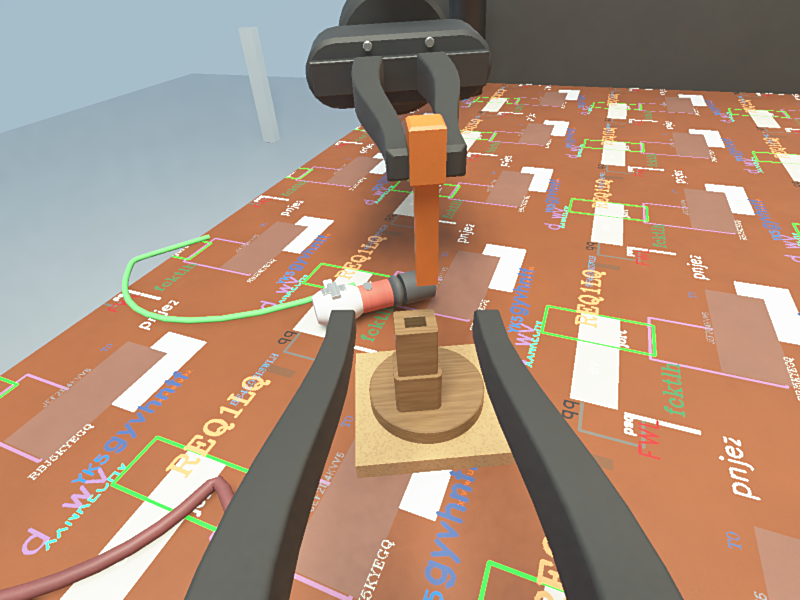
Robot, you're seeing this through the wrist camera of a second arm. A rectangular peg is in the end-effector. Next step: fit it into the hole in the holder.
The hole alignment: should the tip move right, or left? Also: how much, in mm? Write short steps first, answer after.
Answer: Tip at (426, 280), hole at (415, 321)
Gap along the axis ≈ 18.2 mm
Pushed straight in, it lands at (426, 313)
Its miss has a component of 11.7 px right
Scale that way ≈ 2.19 px/mm
Offset = 11.7 / 2.19 = 5.3 mm
Answer: 5.3 mm left
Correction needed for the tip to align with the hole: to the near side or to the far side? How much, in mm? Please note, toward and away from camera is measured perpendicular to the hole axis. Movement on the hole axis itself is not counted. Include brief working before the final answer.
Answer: Tip at (426, 280), hole at (415, 321)
Gap along the axis ≈ 18.2 mm
Pushed straight in, it lands at (426, 313)
Its miss has a component of 8.1 px to the far side
Scale that way ≈ 1.39 px/mm
Offset = 8.1 / 1.39 = 5.8 mm
Answer: 5.8 mm to the near side
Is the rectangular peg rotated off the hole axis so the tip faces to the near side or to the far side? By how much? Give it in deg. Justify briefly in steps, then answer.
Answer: If it were straight, the rectangular peg would be seen about 55° from end-on
It's seen about 52° from end-on
Its tail end leans 55 - 52 = 3° to the near side, so its tip points to the far side
Answer: 3° to the far side
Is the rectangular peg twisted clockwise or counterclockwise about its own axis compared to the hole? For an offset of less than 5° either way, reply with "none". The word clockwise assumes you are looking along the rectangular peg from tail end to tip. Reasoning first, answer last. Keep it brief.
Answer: Across its tip, its midline runs from (416, 281) to (436, 280)
Matched to the hole, that would run from (416, 281) to (436, 280)
So it's rolled about 0°
Answer: none
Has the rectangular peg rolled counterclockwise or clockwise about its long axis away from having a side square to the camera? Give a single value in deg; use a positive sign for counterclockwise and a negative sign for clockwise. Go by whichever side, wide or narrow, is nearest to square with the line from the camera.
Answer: 7
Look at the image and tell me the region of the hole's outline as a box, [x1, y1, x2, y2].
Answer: [403, 315, 426, 327]
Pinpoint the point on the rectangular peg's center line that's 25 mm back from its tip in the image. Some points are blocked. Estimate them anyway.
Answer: (426, 231)
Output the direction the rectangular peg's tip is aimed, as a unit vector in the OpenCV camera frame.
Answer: [0.04, 0.75, 0.66]
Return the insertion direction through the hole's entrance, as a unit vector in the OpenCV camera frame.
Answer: [0.05, 0.79, 0.62]
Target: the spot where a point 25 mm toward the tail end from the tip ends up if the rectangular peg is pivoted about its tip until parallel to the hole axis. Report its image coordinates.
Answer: (425, 229)
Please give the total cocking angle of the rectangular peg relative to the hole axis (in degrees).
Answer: 3
